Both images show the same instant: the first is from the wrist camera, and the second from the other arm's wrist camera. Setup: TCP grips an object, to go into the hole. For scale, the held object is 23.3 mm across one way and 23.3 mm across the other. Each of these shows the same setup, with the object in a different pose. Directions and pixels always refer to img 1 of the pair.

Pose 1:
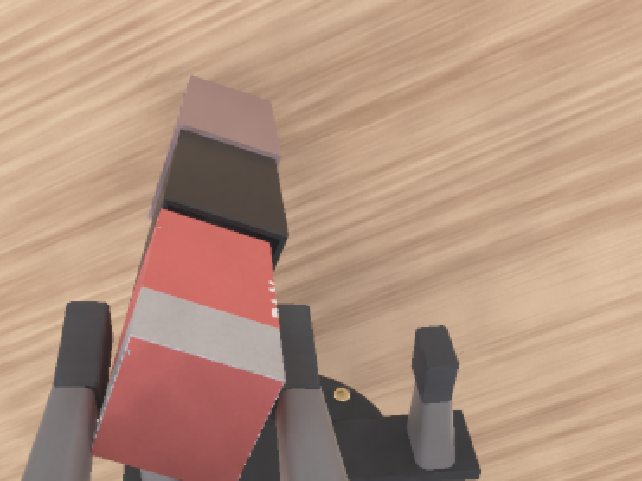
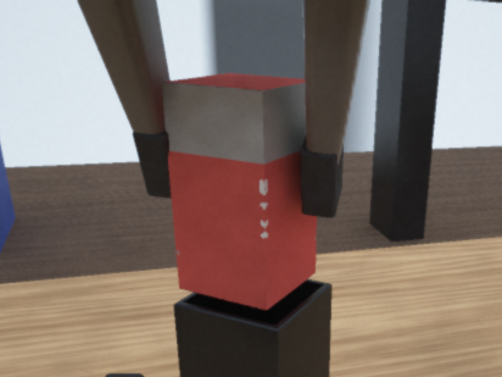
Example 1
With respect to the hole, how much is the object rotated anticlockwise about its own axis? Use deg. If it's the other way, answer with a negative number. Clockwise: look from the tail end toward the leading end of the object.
-0.5
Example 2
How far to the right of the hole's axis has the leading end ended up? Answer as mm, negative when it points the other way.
-1.8
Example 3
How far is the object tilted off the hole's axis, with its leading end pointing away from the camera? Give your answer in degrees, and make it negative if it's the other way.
0.0
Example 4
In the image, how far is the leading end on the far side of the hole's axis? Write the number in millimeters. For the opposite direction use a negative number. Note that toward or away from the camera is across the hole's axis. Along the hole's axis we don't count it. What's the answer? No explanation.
-0.9
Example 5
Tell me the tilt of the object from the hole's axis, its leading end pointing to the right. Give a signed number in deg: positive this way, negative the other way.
0.0
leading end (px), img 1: [198, 273]
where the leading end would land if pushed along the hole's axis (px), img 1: [198, 267]
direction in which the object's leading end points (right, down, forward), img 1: [0.04, -0.40, 0.92]

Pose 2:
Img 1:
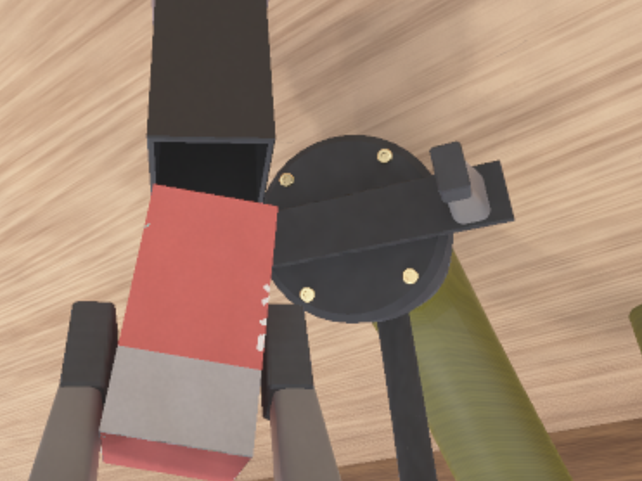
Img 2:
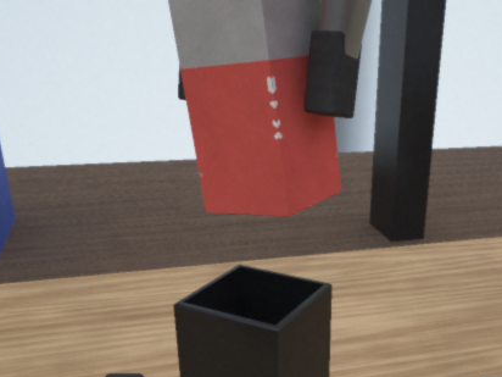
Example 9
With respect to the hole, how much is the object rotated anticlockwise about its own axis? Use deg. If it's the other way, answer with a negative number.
-4.6
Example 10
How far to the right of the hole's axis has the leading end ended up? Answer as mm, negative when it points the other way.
-0.1
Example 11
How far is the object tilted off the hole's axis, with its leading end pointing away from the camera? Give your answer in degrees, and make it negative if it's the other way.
0.2
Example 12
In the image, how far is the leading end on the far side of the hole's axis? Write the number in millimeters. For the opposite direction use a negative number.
-10.4
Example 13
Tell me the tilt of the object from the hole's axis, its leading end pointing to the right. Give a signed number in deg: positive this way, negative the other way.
7.9
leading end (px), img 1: [208, 226]
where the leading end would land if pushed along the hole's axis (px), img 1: [208, 147]
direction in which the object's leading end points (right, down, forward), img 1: [0.14, -0.84, 0.53]
